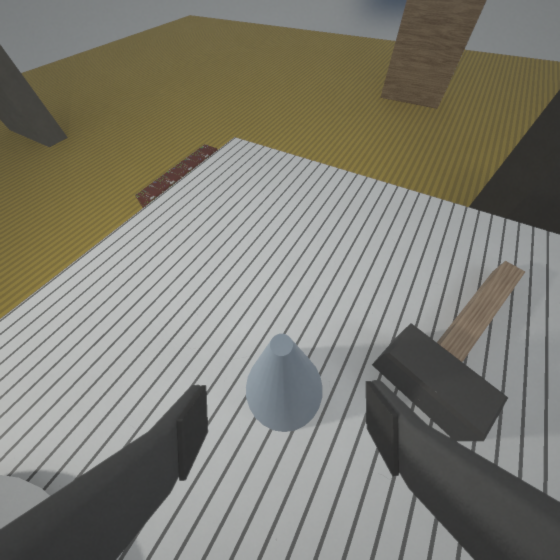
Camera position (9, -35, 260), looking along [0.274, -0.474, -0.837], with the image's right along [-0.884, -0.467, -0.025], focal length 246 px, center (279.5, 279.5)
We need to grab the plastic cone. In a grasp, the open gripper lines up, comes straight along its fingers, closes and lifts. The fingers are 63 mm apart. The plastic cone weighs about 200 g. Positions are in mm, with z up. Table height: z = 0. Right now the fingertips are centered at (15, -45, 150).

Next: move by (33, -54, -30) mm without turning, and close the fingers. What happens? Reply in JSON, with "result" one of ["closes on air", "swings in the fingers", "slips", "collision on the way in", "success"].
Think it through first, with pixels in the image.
Open fingertips: (230, 302) and (328, 299)
Their height above the table: 120 mm
Way in: clear.
Between the pads: nothing. They close 6 mm to the side of it.
Answer: {"result": "closes on air"}

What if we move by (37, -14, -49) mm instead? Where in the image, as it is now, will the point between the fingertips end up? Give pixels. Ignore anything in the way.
(244, 362)

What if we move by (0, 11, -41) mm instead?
(277, 435)

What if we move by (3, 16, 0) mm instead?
(259, 445)

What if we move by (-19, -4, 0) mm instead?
(334, 421)

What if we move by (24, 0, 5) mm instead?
(233, 374)

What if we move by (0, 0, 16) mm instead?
(286, 400)

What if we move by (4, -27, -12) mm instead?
(304, 350)

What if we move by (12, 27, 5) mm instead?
(218, 462)
